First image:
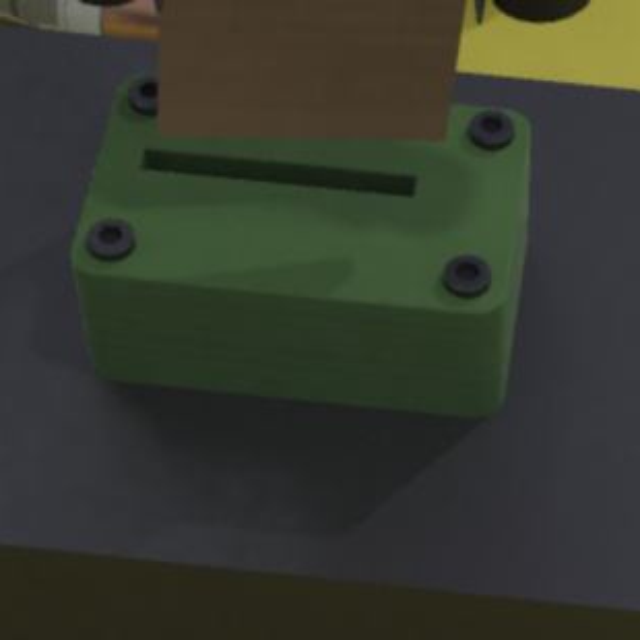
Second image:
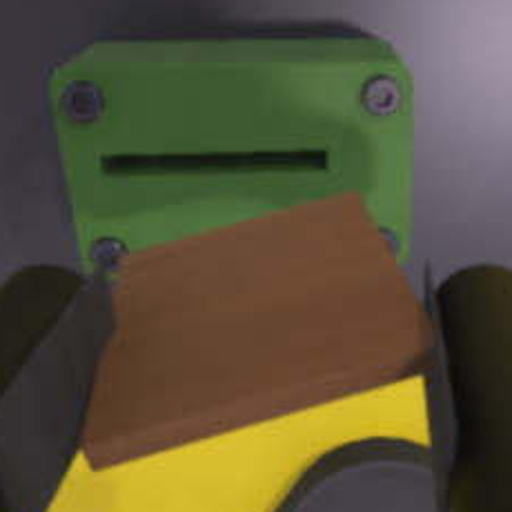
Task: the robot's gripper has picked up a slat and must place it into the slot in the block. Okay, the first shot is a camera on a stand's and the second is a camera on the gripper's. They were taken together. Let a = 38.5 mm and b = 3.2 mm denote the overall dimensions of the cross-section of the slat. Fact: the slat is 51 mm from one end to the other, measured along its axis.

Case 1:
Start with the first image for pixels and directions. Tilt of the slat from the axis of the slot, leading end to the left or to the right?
Left
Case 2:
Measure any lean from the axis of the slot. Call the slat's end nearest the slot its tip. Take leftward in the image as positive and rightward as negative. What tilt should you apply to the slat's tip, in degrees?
-6°
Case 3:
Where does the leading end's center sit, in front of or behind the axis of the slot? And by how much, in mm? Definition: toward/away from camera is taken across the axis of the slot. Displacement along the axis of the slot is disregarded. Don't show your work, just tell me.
In front, 7.3 mm
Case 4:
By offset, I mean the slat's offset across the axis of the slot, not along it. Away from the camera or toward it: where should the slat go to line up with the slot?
Away from it
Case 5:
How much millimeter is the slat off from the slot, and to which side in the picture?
3.9 mm to the right
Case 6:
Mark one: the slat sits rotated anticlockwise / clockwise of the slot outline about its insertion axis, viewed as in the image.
anticlockwise
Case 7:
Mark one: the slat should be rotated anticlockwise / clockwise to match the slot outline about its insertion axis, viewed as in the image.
clockwise
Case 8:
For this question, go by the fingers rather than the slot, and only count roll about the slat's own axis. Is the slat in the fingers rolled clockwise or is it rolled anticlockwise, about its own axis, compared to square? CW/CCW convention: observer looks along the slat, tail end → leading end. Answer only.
Anticlockwise
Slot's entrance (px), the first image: (277, 172)
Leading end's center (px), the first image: (302, 130)
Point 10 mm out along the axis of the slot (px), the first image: (273, 123)
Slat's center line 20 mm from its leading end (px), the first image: (311, 24)
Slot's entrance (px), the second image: (214, 163)
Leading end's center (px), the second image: (243, 230)
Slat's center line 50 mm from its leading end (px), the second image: (268, 403)
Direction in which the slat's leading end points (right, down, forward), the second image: [-0.19, -0.45, 0.87]
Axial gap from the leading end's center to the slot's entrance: 15.9 mm
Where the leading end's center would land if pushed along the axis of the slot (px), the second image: (249, 196)
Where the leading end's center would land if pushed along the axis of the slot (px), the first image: (308, 208)
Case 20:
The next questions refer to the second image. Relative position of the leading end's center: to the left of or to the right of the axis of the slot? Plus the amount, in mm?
Right, 7.0 mm
